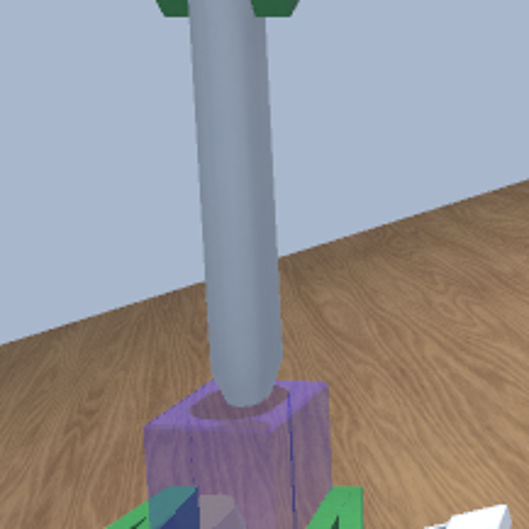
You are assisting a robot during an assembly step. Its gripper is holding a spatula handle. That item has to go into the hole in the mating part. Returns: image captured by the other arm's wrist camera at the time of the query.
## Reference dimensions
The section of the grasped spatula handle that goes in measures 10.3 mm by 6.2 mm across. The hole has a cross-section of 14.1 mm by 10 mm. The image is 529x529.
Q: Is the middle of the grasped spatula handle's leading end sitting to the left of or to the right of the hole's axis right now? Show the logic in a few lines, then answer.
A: Leading end at [249, 398], hole at [240, 401]
Gap along the axis ≈ 3.0 mm
Pushed straight in, it lands at [250, 424]
Its miss has a component of 9.2 px to the right
Scale that way ≈ 8.99 px/mm
Offset = 9.2 / 8.99 = 1.0 mm
=> Right

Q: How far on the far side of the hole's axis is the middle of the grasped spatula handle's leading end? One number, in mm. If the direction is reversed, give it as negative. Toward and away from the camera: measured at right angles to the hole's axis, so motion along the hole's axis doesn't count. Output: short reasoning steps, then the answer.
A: Leading end at [249, 398], hole at [240, 401]
Gap along the axis ≈ 3.0 mm
Pushed straight in, it lands at [250, 424]
Its miss has a component of 23.4 px nearer to the camera
Scale that way ≈ 2.6 px/mm
Offset = 23.4 / 2.6 = 9.0 mm
=> -9.0

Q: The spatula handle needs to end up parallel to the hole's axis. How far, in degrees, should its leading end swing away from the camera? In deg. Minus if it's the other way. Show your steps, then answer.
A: If it were straight, the spatula handle would be seen about 73° from end-on
It's seen about 73° from end-on
Its back end leans 73 - 73 = 0°
=> 0

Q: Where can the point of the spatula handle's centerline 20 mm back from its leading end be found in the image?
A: [239, 222]

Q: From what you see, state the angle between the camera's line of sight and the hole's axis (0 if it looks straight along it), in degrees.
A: 73

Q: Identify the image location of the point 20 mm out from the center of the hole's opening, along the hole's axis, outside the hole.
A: [231, 235]

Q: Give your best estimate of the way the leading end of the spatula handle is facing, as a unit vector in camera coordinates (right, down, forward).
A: [0.00, 0.98, 0.18]
